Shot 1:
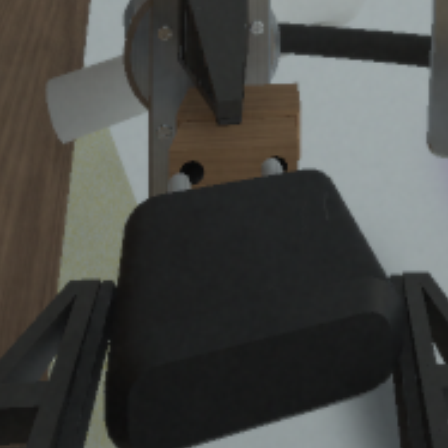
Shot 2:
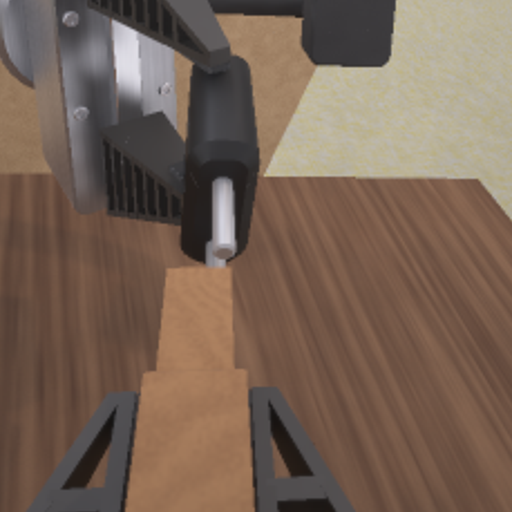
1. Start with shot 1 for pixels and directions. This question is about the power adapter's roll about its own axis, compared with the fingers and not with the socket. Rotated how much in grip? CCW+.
+5°

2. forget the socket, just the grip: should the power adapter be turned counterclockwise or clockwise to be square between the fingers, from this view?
clockwise

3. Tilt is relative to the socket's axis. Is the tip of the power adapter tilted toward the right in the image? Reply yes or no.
no

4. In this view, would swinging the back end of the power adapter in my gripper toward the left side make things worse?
No

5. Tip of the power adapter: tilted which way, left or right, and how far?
10° to the left

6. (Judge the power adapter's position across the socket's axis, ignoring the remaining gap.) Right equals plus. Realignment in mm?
2 mm

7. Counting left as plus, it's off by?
2 mm

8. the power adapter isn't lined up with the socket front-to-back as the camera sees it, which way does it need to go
back, away from the camera

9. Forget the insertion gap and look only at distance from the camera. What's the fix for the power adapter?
Move it away from the camera.

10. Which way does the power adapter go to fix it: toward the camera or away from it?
Away from the camera, 4 mm.

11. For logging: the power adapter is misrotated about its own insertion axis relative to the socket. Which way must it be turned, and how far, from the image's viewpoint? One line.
clockwise 2 degrees

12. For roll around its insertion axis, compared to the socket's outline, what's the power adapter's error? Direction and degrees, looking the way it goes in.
Counterclockwise 2°

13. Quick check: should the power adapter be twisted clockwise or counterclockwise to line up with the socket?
clockwise
